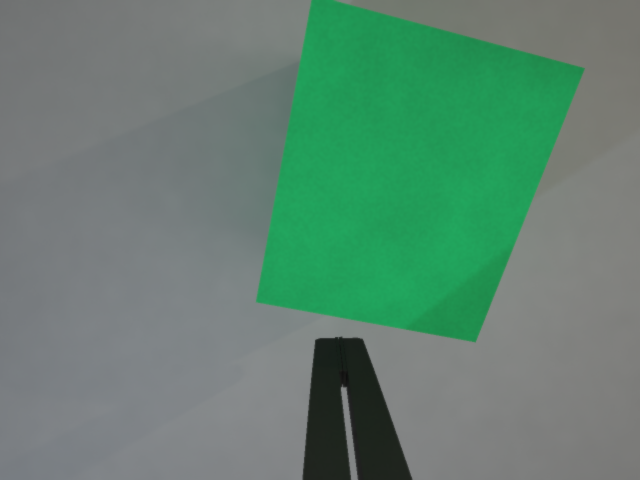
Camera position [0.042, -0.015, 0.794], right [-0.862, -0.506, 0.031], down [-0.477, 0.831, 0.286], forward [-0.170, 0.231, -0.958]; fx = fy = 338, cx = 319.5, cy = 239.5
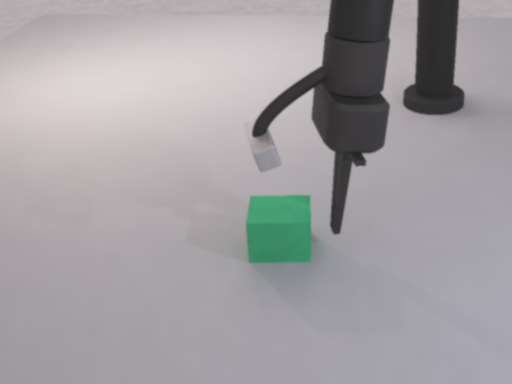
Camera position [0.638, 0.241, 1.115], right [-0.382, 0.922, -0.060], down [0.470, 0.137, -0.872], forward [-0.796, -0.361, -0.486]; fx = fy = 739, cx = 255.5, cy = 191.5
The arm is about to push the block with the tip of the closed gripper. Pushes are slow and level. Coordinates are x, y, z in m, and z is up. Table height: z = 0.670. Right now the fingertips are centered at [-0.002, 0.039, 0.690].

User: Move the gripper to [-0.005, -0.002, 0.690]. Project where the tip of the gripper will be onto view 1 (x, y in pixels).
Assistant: [413, 252]

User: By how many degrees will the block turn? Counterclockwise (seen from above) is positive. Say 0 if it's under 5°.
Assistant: 17

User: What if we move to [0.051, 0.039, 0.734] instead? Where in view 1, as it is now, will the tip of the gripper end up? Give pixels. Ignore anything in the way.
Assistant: [131, 358]

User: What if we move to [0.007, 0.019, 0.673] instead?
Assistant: [342, 266]
